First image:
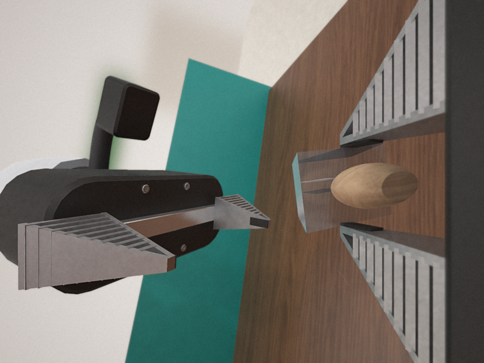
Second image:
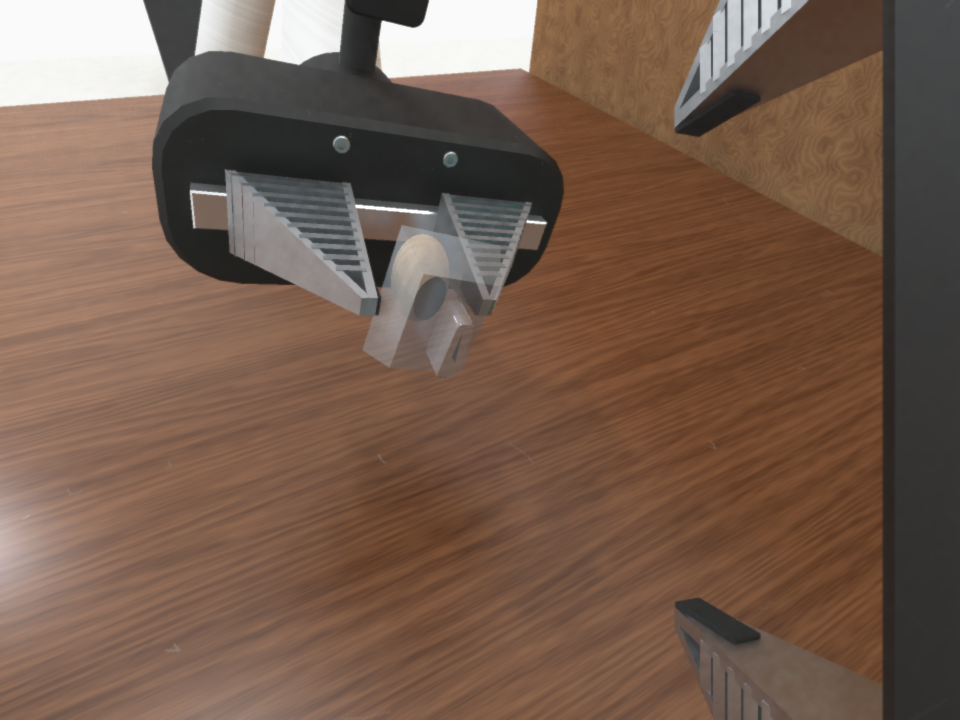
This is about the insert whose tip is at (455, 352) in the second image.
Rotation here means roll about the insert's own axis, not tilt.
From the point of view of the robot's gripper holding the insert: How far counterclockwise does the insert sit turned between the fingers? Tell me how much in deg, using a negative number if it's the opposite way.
8
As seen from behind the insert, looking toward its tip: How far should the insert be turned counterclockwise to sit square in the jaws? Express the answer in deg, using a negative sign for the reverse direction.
-8
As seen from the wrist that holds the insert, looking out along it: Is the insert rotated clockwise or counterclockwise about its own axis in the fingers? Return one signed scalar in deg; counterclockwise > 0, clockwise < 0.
8
